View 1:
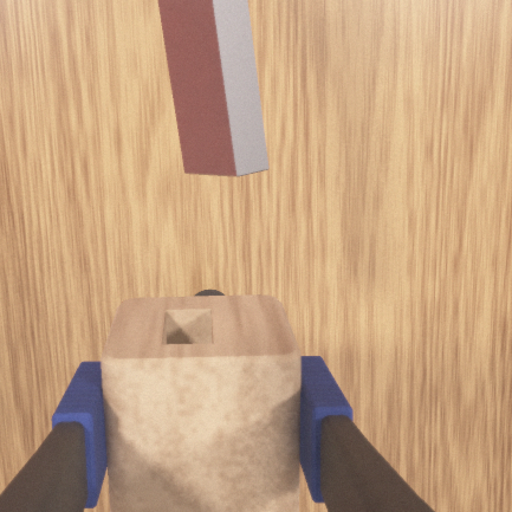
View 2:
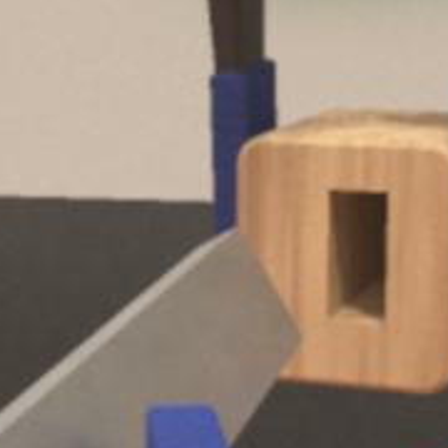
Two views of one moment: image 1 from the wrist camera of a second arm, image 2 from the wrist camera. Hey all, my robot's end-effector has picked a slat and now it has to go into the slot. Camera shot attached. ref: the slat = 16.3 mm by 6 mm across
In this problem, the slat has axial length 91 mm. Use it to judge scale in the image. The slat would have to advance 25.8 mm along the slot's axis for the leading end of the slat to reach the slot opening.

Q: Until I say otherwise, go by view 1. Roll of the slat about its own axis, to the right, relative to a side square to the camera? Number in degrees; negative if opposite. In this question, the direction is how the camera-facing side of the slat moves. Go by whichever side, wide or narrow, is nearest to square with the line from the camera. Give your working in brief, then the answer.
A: Across its tip, its midline runs from (209, 175) to (240, 168)
Square to the camera, that would run from (206, 174) to (243, 169)
So it's rolled about 31° to the right
=> 31
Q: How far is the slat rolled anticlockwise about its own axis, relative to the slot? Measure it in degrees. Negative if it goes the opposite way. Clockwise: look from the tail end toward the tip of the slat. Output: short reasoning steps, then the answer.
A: Across its tip, its midline runs from (209, 175) to (240, 168)
Matched to the slot, that would run from (206, 174) to (243, 169)
So it's rolled about 30° anticlockwise
=> 30
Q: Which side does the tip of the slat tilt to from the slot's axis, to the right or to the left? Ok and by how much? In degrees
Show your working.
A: Tip at (225, 172)
20 mm back along its center line: (206, 43)
If it were straight, that would be at (223, 42)
The difference has a component of 16.3 px to the left
At about 6.47 px/mm, that's 16.3 / 6.47 = 2.5 mm
Its tail end leans asin(2.5 / 20) = 7° that way, so its tip points to the right
=> 7° right
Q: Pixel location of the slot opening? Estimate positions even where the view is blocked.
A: (188, 325)
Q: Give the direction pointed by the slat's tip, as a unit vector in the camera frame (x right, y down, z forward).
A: [0.15, 0.95, 0.26]
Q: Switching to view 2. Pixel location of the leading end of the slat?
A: (251, 292)
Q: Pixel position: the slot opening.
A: (357, 257)
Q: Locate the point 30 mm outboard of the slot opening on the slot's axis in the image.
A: (293, 302)
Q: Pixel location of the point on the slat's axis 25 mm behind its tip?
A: (208, 339)
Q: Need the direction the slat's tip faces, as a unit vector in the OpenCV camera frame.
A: [0.30, -0.20, 0.93]
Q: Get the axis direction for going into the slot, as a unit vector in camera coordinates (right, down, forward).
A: [0.42, -0.19, 0.89]
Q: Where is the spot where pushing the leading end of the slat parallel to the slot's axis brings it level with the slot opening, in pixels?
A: (309, 254)
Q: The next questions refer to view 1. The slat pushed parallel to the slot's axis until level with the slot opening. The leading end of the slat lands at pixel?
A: (227, 324)
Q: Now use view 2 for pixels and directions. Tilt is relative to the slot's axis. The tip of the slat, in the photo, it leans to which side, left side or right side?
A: left
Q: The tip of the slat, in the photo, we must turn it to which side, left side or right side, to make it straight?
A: right
